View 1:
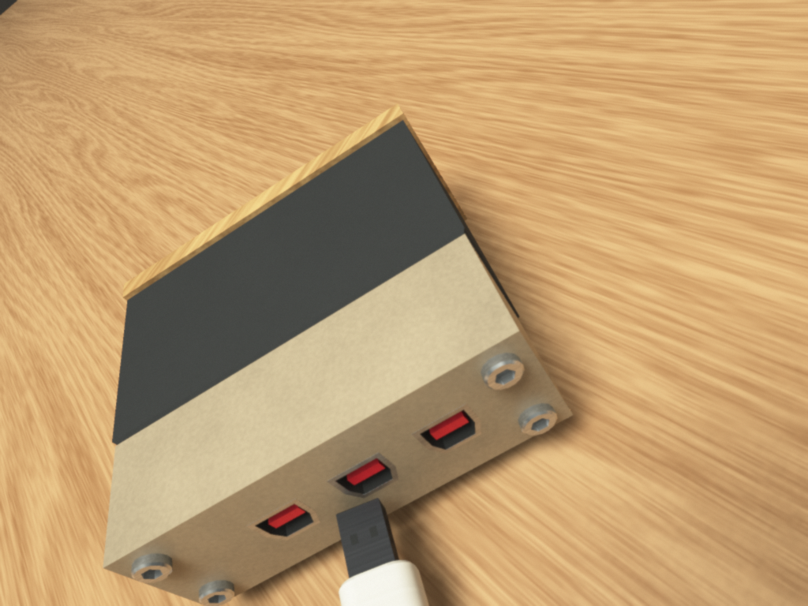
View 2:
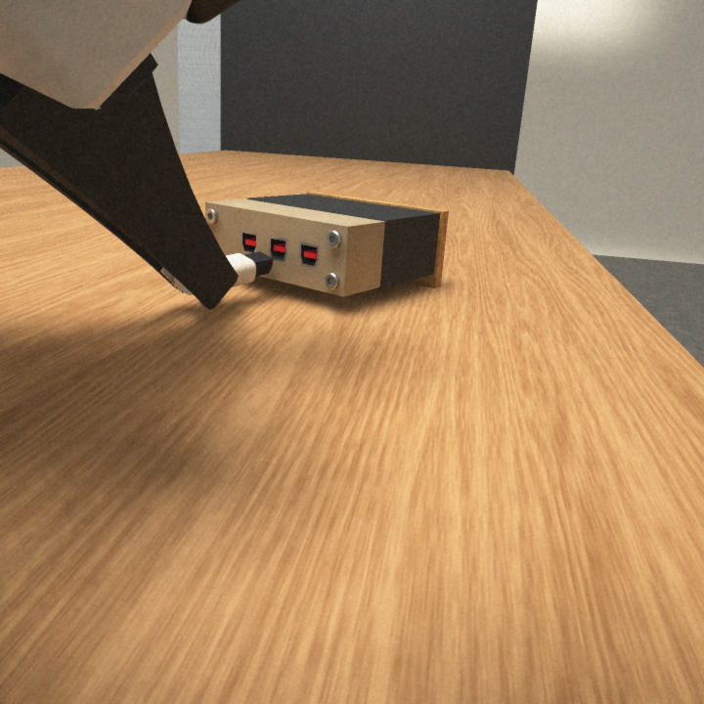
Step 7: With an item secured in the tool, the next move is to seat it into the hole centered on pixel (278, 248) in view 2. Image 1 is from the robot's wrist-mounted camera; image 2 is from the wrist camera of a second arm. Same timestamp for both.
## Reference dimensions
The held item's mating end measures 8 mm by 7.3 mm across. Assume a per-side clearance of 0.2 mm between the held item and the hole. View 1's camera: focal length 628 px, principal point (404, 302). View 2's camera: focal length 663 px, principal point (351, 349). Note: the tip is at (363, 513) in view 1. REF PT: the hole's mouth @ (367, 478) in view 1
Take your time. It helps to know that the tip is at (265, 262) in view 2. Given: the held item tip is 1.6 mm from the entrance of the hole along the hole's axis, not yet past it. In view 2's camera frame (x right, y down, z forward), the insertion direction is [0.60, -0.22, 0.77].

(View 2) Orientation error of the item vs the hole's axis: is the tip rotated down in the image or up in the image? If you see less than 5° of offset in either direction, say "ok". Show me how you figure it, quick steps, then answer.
Tip at (265, 262)
10 mm back along its center line: (248, 266)
If it were straight, that would be at (248, 265)
The difference has a component of 0.9 px down in the image
At about 2.46 px/mm, that's 0.9 / 2.46 = 0.4 mm
Its rear end leans asin(0.4 / 10) = 2° that way, so its tip points up in the image
=> ok
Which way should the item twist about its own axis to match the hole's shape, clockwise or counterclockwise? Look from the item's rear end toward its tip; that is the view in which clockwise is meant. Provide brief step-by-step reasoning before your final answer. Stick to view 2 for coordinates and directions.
Across its tip, its midline runs from (264, 270) to (267, 254)
Matched to the hole, that would run from (265, 271) to (265, 254)
So it's rolled about 13° clockwise
=> Counterclockwise
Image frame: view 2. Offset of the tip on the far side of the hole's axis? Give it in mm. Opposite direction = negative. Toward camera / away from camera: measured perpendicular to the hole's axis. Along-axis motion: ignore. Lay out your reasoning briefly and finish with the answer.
View 2: tip at (265, 262), hole at (278, 248)
View 1: tip at (363, 513), hole at (367, 478)
Let g be the gap along the axis, d the offset away from view 2's camera, and s the offset downward in view 2
s ≈ 4.8 mm
In view 2 it looks 6.1 mm out along the axis: 0.69 g + 0.73 d - 0.01 s = 6.1
In view 1 it looks -2.2 mm across the axis (right is positive): -0.77 d + 0.64 s = -2.2
Solving: g = 1.7 mm, d = 6.8 mm
=> +6.8
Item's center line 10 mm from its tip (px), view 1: (376, 567)
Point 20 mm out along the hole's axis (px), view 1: (395, 591)
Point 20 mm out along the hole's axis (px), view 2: (243, 254)
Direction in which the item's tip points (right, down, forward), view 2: [0.60, -0.26, 0.75]
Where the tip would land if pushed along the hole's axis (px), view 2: (268, 262)
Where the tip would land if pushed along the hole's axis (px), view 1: (361, 505)
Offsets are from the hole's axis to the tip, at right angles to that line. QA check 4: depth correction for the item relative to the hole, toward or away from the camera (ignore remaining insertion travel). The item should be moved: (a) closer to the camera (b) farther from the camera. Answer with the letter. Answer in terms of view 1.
a
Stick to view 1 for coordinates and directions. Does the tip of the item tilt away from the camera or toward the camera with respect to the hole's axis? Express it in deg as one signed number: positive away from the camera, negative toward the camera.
-2
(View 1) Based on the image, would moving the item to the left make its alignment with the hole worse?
Yes
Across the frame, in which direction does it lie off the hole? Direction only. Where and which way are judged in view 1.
left
